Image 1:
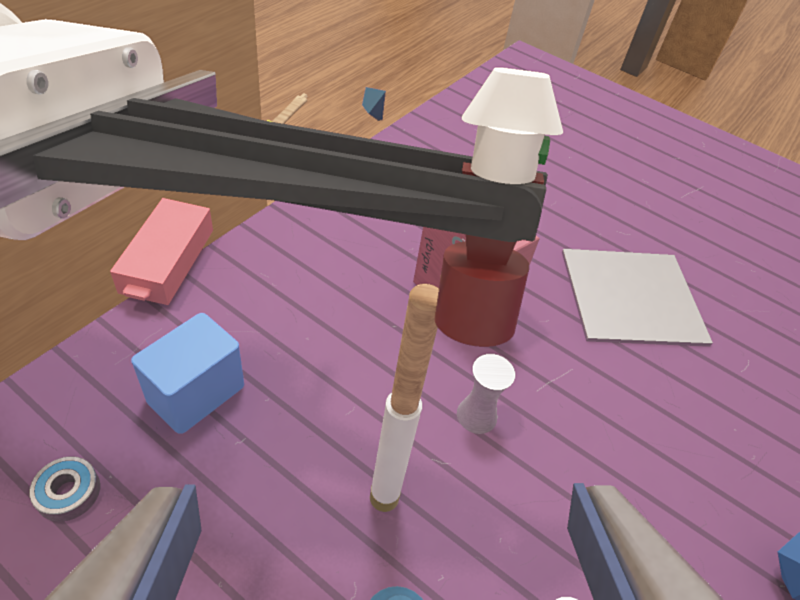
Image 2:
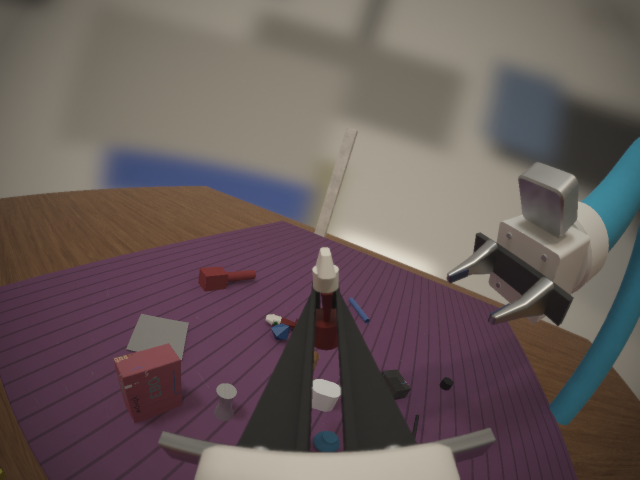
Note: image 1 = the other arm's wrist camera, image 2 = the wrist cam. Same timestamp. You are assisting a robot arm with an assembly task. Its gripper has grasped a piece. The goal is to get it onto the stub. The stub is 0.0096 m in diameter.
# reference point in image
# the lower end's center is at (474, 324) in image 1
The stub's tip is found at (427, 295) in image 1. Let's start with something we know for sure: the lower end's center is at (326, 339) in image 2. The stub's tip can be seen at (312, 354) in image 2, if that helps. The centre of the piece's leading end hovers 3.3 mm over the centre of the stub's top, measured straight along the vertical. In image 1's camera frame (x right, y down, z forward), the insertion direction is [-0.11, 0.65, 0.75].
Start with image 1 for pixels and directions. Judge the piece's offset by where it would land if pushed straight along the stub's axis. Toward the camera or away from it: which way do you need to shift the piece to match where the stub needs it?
Away

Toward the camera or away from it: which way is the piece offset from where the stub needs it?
Toward

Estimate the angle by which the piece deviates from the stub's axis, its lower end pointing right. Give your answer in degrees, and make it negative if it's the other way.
+5

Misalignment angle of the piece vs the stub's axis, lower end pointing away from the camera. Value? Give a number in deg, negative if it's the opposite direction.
-18

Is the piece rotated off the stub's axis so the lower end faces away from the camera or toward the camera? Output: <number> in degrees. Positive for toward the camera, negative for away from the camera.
+18
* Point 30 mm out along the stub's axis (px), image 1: (445, 211)
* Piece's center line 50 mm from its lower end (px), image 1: (511, 128)
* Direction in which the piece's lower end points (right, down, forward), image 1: [-0.10, 0.85, 0.51]
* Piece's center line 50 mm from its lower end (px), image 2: (325, 270)
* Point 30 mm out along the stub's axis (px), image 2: (327, 314)
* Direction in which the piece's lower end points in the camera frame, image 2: [0.02, 0.93, 0.36]
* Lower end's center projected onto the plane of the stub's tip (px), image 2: (324, 343)
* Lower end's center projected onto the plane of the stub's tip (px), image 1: (472, 332)

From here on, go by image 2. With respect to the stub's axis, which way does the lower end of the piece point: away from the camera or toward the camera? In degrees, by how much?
Away, 9 degrees

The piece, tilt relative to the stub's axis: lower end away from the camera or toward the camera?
Away
